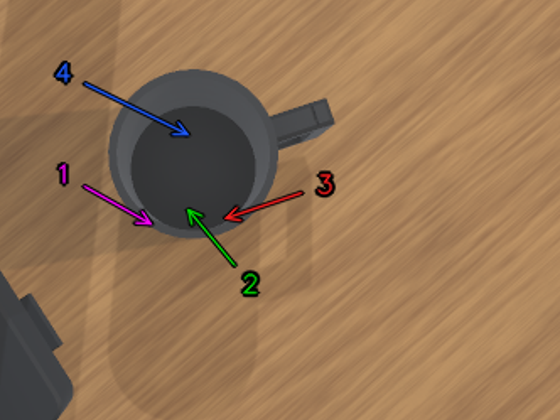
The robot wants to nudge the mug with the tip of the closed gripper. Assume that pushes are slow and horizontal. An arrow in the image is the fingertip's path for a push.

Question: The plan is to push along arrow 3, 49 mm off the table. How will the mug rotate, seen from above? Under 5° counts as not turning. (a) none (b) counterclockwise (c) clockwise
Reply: c

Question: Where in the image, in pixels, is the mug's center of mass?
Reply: [206, 158]

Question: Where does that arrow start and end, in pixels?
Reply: From [301, 192] to [226, 218]
